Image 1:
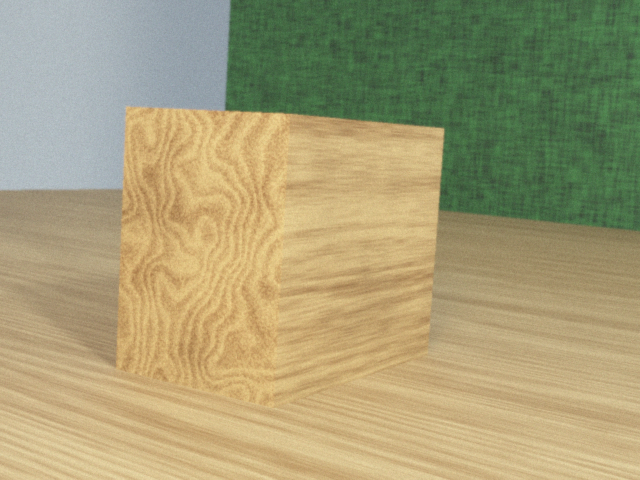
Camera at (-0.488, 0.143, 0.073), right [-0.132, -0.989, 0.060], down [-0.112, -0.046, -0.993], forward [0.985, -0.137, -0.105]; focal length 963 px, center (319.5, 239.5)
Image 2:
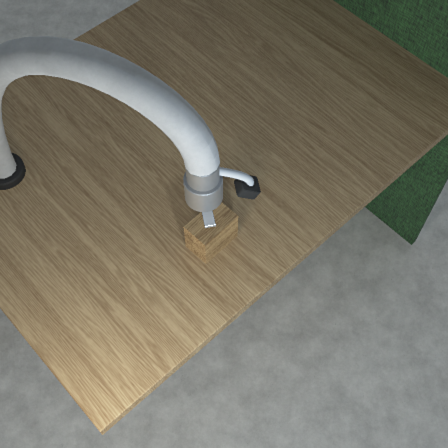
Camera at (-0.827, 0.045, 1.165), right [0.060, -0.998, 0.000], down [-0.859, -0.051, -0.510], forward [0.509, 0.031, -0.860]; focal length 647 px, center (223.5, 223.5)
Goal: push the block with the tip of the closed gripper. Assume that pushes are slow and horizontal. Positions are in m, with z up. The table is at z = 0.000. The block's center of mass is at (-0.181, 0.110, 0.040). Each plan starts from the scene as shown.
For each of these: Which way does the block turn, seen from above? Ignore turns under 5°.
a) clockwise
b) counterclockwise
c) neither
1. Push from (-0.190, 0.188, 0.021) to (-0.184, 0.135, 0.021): b
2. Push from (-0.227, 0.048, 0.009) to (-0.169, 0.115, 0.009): b
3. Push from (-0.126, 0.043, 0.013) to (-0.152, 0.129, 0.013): b
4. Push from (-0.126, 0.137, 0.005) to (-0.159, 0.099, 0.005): a
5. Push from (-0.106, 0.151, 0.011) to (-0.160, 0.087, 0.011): a
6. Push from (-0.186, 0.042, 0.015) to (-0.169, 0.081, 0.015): b
